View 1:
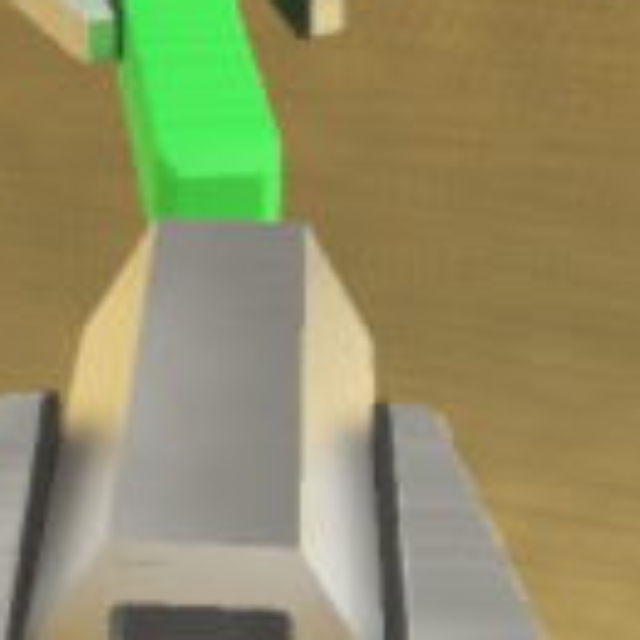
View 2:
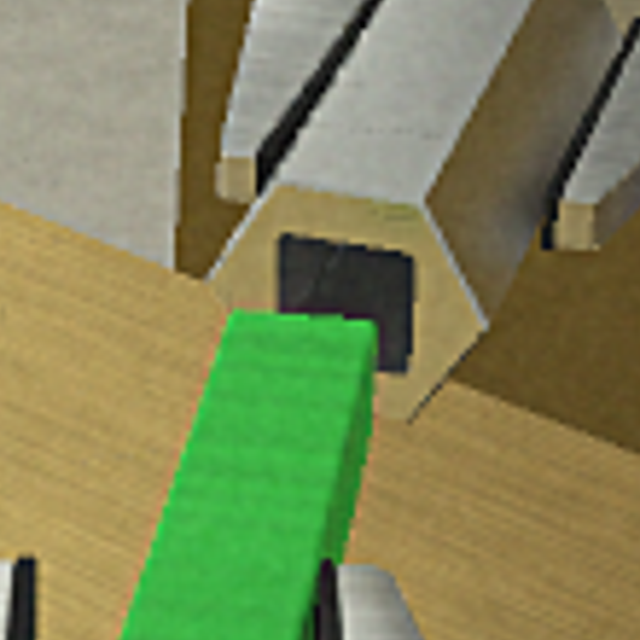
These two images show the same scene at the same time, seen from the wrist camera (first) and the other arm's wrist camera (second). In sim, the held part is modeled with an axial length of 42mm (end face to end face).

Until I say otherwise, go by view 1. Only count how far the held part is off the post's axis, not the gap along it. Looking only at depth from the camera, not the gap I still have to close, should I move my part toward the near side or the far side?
Toward the near side.
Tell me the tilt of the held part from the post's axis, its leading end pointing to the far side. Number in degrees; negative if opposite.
+7.2
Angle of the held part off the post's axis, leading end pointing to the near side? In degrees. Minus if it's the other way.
-7.2
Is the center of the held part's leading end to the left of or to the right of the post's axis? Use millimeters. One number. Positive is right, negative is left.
-1.5
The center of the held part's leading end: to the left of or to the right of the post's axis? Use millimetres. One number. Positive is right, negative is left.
-1.5
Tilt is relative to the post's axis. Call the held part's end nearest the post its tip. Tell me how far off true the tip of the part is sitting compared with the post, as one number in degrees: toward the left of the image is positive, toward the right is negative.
-7.9°
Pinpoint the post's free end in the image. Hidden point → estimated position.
(219, 214)
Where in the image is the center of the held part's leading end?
(227, 334)
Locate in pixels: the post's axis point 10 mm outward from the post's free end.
(236, 282)
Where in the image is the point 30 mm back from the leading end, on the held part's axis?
(208, 560)
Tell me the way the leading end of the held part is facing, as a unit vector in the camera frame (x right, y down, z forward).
[0.09, -0.57, 0.82]
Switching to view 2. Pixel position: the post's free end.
(303, 370)
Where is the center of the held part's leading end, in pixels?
(344, 305)
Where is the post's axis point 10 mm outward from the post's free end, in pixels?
(323, 298)
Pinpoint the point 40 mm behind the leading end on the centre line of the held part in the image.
(490, 41)
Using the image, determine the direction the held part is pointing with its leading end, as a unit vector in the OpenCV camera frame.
[-0.37, 0.66, -0.66]
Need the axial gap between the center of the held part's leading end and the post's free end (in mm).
13.4 mm
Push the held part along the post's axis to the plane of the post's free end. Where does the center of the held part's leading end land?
(318, 401)
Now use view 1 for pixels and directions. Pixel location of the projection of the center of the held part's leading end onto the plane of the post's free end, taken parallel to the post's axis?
(204, 241)
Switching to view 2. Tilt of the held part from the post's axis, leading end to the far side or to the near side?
Far side
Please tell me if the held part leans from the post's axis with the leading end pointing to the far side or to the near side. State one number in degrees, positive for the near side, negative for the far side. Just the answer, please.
-6.9
